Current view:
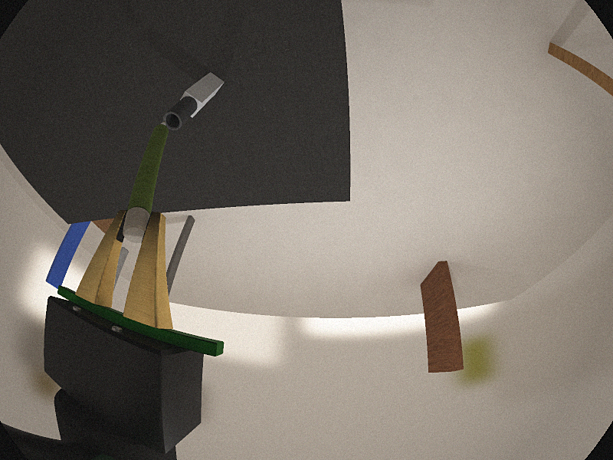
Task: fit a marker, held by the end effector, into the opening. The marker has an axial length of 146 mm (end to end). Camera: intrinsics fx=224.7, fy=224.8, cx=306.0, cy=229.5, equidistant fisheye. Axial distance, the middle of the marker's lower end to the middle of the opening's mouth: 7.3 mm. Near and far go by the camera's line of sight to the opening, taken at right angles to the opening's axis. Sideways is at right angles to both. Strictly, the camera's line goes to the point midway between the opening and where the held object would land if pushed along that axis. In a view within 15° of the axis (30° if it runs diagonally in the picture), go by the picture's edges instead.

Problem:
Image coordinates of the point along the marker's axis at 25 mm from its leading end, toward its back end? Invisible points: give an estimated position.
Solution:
(160, 132)

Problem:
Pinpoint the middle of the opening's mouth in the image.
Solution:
(172, 121)

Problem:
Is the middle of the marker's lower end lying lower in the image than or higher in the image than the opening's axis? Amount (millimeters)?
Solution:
6 mm higher

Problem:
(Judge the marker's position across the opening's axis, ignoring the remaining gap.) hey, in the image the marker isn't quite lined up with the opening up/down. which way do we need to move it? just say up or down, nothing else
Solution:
down

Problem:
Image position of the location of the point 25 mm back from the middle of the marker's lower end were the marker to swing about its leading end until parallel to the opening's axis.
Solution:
(151, 135)

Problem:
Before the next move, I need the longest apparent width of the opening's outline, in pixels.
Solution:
15

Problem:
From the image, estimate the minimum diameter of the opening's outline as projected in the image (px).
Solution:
12

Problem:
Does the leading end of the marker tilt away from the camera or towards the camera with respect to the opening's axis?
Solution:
Away

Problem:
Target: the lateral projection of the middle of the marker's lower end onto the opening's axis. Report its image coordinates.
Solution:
(168, 125)

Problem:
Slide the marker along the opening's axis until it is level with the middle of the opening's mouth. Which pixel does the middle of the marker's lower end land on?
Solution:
(167, 118)
